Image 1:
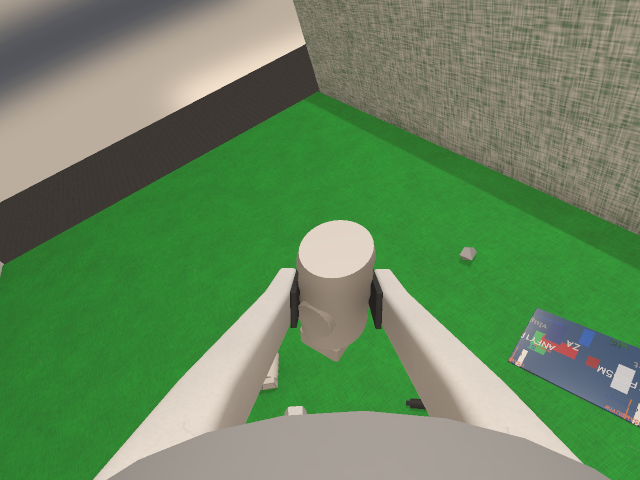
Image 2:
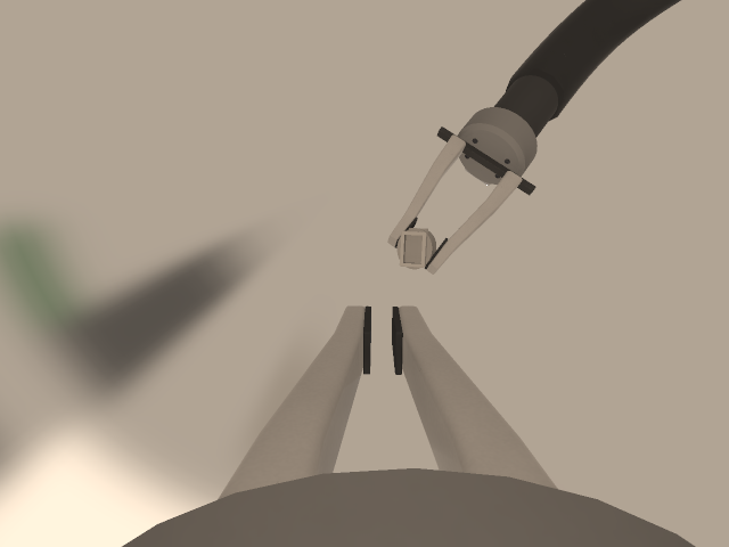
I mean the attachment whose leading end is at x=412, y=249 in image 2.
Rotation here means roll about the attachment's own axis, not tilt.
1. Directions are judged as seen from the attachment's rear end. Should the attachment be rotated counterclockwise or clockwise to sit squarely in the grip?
Counterclockwise

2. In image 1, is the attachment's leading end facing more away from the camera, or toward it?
Away

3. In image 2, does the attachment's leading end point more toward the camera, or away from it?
Toward

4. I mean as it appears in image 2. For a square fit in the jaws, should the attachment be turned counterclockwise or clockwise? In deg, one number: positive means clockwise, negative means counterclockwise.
32

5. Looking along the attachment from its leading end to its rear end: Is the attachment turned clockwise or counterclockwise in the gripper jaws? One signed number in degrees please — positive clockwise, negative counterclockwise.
-32
